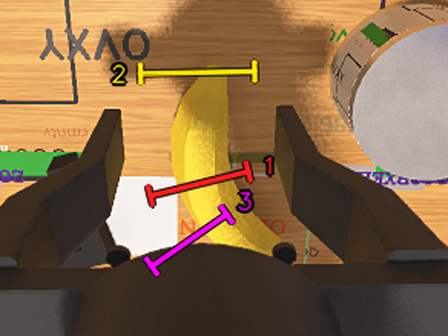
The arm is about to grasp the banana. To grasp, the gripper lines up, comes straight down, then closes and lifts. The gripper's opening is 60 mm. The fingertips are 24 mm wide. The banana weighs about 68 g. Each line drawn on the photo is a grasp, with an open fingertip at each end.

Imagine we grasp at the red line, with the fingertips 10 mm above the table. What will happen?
It's held firmly, and lifts cleanly.
